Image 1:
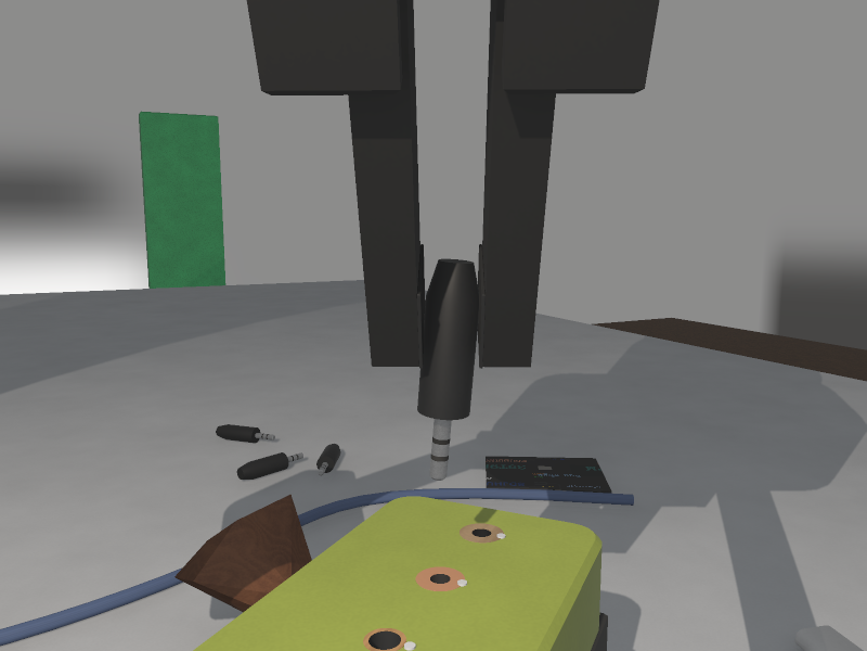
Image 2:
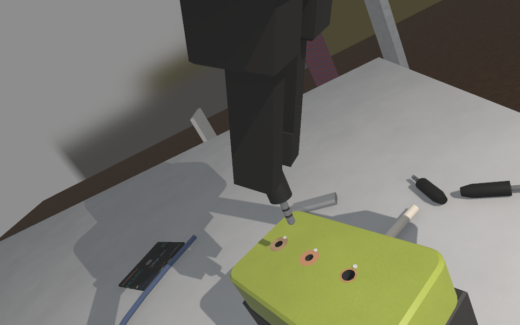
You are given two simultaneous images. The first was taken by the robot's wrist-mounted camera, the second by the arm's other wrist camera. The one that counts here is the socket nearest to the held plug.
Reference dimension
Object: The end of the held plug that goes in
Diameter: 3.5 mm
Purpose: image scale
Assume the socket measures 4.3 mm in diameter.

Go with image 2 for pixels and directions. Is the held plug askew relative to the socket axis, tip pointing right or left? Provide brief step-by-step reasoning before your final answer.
Tip at (292, 223)
10 mm back along its center line: (284, 205)
If it were straight, that would be at (282, 206)
The difference has a component of 2.0 px right
At about 2.27 px/mm, that's 2.0 / 2.27 = 0.9 mm
Its back end leans asin(0.9 / 10) = 5° that way, so its tip points left
Final answer: Left

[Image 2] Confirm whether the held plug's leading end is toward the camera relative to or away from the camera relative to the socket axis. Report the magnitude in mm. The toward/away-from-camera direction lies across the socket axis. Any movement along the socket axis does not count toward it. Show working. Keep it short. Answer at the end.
Image 2: tip at (292, 223), socket at (309, 257)
Image 1: tip at (437, 478), socket at (440, 578)
Let g be the gap along the axis, d the offset away from image 2's camera, and s the offset to the right in image 2
s ≈ 0.9 mm
In image 2 it looks 16.4 mm out along the axis: 0.77 g + 0.64 d = 16.4
In image 1 it looks -0.5 mm across the axis (right is positive): 0.77 d + 0.63 s = -0.5
Solving: g = 22.5 mm, d = -1.4 mm
Final answer: Toward, 1.4 mm

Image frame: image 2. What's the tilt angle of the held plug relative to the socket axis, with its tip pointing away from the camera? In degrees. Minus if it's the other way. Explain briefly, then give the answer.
If it were straight, the held plug would be seen about 57° from end-on
It's seen about 59° from end-on
Its back end leans 59 - 57 = 2° away from the camera, so its tip points toward the camera
Final answer: -2
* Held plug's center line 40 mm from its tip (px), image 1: (454, 280)
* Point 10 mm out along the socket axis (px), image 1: (440, 533)
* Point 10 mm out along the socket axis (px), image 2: (300, 242)
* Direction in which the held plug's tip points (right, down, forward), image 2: [0.38, 0.86, 0.33]
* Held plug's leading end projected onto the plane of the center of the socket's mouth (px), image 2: (311, 258)
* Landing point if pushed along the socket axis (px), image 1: (437, 582)

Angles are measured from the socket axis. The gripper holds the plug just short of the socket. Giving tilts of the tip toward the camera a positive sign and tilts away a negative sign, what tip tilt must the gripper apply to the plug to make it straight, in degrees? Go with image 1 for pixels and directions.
+3°

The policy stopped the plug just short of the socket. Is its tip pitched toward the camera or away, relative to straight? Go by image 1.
Its tip is pitched away from the camera.
